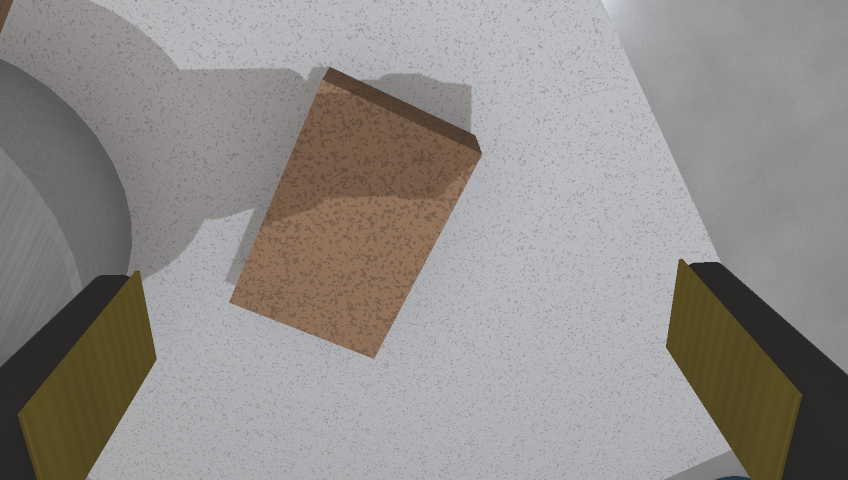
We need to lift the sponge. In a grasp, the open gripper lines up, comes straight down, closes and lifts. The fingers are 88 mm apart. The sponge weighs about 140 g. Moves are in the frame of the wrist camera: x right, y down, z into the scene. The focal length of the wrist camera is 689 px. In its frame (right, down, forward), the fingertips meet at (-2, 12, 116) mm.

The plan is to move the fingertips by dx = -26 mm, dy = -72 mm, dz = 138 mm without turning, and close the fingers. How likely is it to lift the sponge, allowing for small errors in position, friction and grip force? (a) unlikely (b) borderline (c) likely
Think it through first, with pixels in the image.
Open fingertips: (227, 78) and (466, 74)
Their height above the table: 14 mm
Way in: clear.
The fingers overlap it by 13 mm from their tips.
They meet a corner or a slope.
That's too steep for friction to hold.
Answer: a
